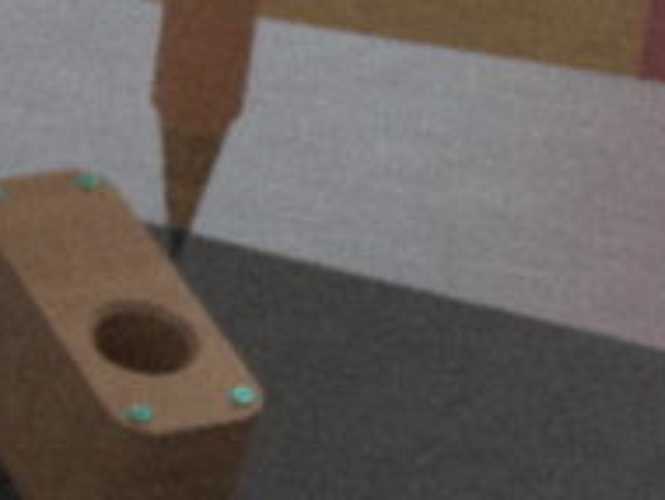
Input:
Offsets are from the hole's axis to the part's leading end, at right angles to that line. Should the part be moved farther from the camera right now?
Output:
Yes
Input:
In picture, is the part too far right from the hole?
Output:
Yes
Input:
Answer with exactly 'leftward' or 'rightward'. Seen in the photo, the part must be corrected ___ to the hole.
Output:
leftward
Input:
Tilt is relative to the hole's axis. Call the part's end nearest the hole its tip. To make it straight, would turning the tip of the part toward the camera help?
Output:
Yes
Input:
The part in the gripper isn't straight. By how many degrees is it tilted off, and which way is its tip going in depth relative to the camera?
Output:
2°, tip away from the camera
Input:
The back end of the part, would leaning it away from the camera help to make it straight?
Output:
Yes
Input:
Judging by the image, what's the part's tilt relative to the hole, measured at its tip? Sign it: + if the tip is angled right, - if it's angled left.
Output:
5°
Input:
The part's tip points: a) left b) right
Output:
b
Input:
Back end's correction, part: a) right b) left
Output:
a
